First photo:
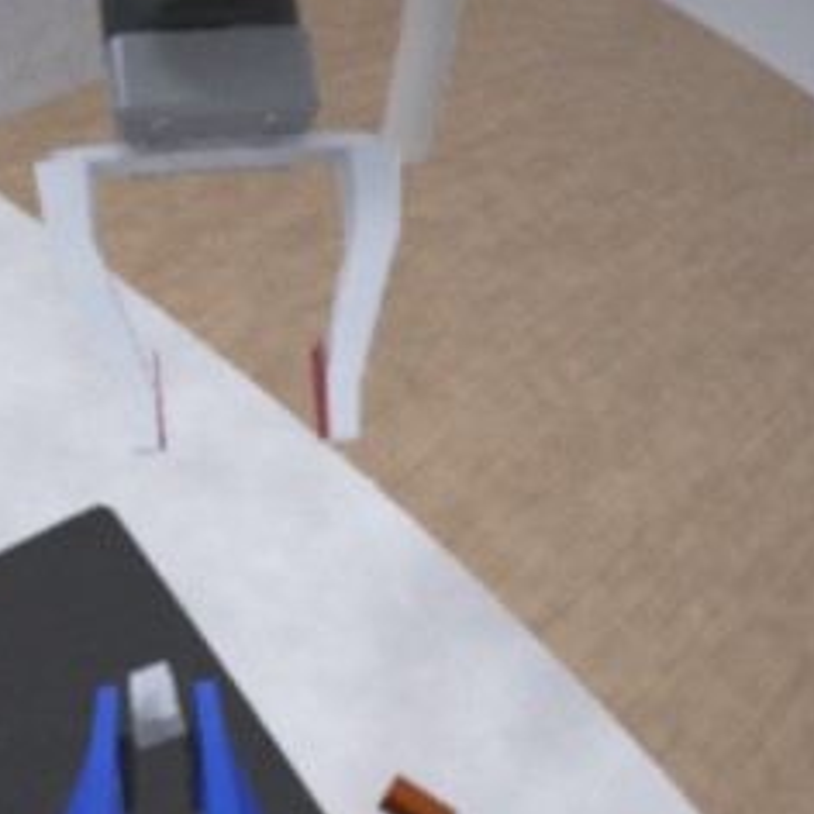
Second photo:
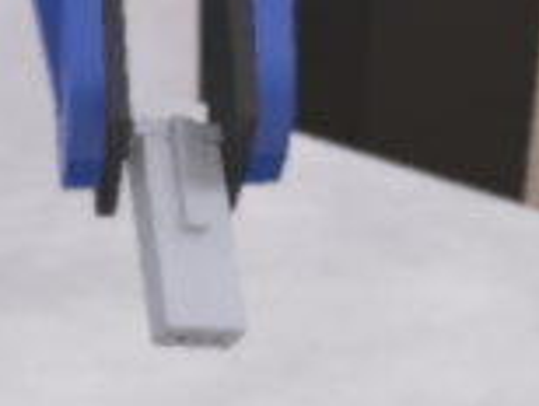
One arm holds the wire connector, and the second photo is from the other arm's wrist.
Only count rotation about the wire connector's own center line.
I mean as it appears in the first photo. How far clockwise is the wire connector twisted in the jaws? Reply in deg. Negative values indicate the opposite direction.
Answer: -18

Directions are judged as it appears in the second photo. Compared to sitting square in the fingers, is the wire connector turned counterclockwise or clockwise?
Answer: clockwise

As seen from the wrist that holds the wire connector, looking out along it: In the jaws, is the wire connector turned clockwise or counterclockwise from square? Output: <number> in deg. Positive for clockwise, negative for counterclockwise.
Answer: -18
